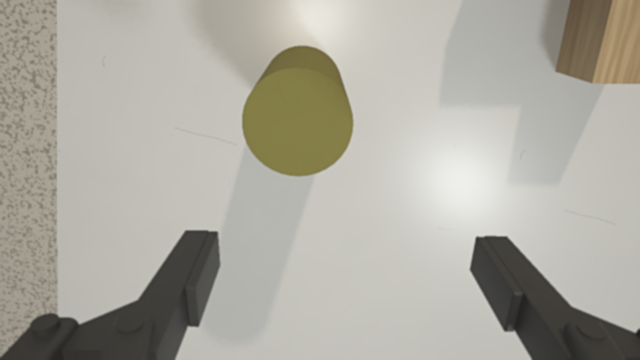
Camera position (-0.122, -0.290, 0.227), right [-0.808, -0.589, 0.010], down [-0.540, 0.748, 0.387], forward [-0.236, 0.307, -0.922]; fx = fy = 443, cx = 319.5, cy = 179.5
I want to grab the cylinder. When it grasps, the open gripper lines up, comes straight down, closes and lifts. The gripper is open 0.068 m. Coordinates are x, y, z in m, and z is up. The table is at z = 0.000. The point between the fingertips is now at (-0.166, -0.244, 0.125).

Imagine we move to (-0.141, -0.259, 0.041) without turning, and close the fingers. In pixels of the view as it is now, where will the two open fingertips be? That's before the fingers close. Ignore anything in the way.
(226, 87) and (388, 91)

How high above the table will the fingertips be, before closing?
0.041 m

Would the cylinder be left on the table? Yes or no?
No

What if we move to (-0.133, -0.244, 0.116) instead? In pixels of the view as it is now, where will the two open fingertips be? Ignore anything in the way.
(117, 167) and (371, 172)

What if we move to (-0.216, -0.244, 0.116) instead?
(360, 312) and (576, 316)

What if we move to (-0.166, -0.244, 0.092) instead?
(238, 197) and (440, 201)

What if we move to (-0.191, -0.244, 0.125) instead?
(294, 291) and (534, 295)

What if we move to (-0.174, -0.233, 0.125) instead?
(223, 289) and (465, 293)

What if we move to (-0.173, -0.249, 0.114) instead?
(256, 228) and (489, 233)

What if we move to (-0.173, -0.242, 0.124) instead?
(237, 262) and (483, 267)
